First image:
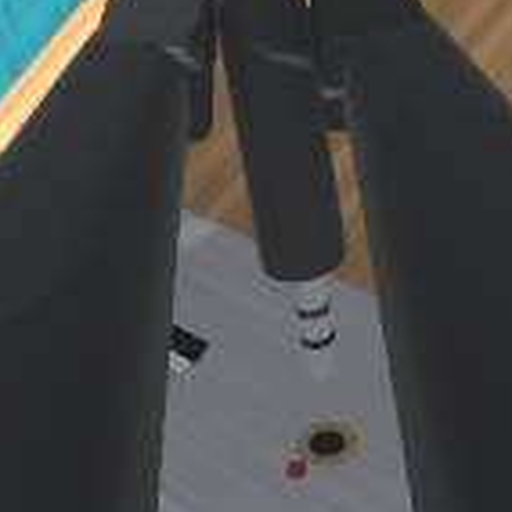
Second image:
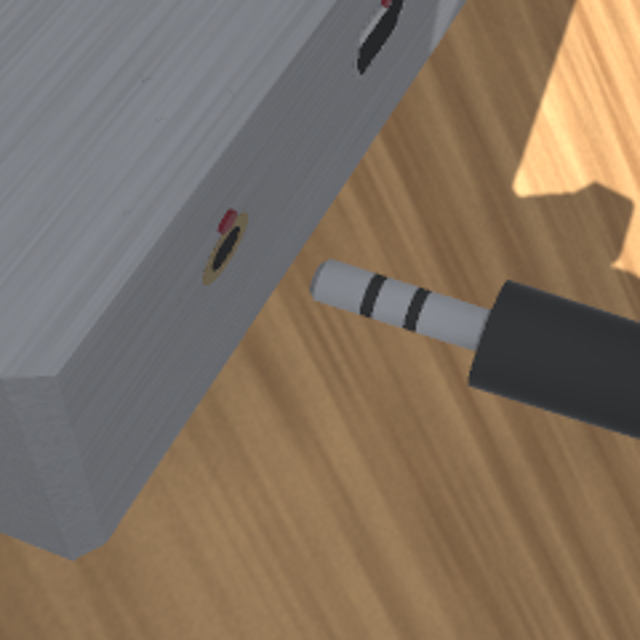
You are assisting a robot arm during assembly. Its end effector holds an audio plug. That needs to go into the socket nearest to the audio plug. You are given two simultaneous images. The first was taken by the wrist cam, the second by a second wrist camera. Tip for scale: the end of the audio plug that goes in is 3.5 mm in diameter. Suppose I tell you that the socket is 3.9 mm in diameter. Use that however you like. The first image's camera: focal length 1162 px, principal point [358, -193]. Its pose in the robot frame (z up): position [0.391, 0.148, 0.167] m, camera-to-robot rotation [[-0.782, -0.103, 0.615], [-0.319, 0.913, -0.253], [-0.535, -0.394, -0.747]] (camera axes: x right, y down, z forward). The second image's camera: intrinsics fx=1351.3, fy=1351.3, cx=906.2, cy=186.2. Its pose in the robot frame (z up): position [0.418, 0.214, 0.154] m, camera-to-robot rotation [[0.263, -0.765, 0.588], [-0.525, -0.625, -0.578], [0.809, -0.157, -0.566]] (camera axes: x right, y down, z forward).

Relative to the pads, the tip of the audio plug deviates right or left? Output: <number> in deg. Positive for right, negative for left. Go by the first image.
7
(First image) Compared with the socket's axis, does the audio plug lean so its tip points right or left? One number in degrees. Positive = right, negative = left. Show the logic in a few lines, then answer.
Tip at [324, 372]
30 mm back along its center line: [279, 113]
If it were straight, that would be at [315, 107]
The difference has a component of 36.0 px left
At about 10.03 px/mm, that's 36.0 / 10.03 = 3.6 mm
Its back end leans asin(3.6 / 30) = 7° that way, so its tip points right
So: 7
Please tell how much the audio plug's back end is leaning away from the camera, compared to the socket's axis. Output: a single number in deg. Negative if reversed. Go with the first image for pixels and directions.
-1
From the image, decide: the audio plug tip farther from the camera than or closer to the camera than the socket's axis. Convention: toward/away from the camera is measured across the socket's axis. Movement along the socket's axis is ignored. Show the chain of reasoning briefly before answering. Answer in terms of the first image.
The first image: tip at [324, 372], socket at [327, 443]
The second image: tip at [316, 277], socket at [225, 248]
Let g be the gap along the axis, d the offset away from the first image's camera, and s the offset to the right in the first image
s ≈ 0.0 mm
In the first image it looks 6.5 mm out along the axis: 0.77 g + 0.64 d = 6.5
In the second image it looks 6.9 mm out along the axis: 0.97 g + 0.21 d + 0.07 s = 6.9
Solving: g = 6.6 mm, d = 2.2 mm
So: farther
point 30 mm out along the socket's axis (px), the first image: [317, 179]
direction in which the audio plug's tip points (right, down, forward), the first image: [0.15, 0.97, 0.21]
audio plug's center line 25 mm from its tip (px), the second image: [619, 374]
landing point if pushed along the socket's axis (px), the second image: [237, 242]
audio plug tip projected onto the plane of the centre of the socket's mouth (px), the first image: [326, 426]
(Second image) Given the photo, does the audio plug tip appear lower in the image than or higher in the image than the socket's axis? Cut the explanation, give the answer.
higher
